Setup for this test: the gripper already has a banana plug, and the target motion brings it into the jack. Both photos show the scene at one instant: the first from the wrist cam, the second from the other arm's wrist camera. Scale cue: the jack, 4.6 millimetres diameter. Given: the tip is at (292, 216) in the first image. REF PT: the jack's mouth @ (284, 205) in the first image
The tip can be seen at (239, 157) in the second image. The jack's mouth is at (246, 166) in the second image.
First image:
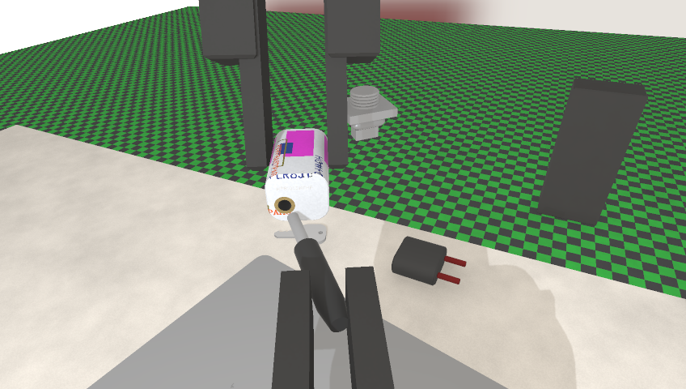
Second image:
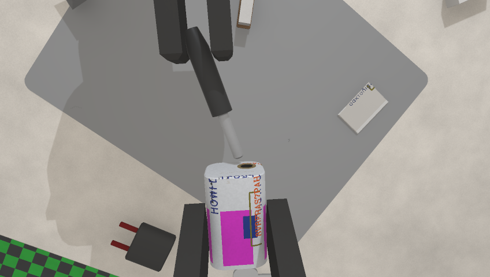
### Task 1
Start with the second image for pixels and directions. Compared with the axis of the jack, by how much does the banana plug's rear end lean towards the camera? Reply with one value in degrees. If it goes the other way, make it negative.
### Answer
+2

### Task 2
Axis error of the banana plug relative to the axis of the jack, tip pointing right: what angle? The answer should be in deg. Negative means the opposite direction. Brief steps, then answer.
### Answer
Tip at (239, 157)
30 mm back along its center line: (210, 81)
If it were straight, that would be at (235, 76)
The difference has a component of 25.0 px left
At about 2.79 px/mm, that's 25.0 / 2.79 = 9.0 mm
Its rear end leans asin(9.0 / 30) = 17° that way, so its tip points right
=> +17

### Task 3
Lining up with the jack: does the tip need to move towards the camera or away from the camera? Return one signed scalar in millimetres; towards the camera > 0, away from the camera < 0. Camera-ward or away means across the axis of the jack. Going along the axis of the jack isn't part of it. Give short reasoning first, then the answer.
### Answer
The second image: tip at (239, 157), jack at (246, 166)
The first image: tip at (292, 216), jack at (284, 205)
Let g be the gap along the axis, d the offset away from the second image's camera, and s the offset to the right in the second image
s ≈ -2.7 mm
In the second image it looks 3.4 mm out along the axis: 0.96 g + 0.28 d = 3.4
In the first image it looks 3.3 mm out along the axis: 0.59 g + 0.79 d + 0.13 s = 3.3
Solving: g = 2.8 mm, d = 2.5 mm
=> +2.5

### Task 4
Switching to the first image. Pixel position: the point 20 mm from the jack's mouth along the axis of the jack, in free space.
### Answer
(279, 244)

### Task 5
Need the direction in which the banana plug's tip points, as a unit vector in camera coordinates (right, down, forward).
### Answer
[-0.34, -0.51, 0.79]

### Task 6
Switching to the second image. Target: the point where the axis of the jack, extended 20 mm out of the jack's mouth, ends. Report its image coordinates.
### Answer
(244, 112)

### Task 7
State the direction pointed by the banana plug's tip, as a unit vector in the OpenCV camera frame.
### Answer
[0.34, 0.91, 0.22]

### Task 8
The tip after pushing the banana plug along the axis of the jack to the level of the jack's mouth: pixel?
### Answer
(239, 164)

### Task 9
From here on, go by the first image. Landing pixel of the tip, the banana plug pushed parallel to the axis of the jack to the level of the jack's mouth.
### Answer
(292, 211)
